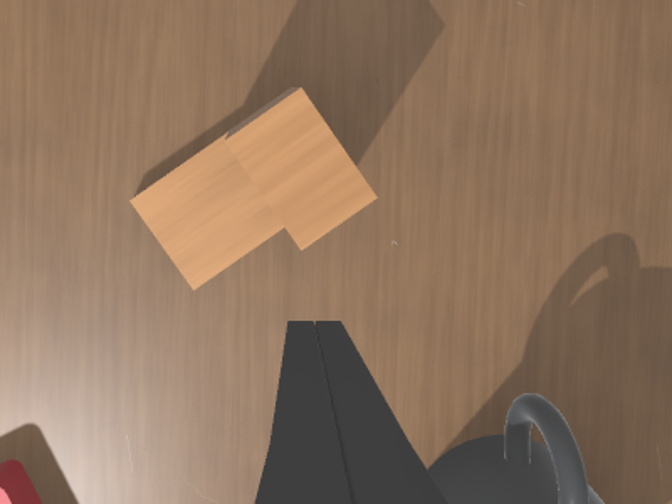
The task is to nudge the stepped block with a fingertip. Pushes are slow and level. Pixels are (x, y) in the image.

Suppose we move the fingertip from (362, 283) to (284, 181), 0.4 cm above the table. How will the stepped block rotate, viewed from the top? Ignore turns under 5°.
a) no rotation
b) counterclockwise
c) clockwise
a

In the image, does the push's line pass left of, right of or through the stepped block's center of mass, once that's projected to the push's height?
Through it

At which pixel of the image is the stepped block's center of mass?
(276, 171)

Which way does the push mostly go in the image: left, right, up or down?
up
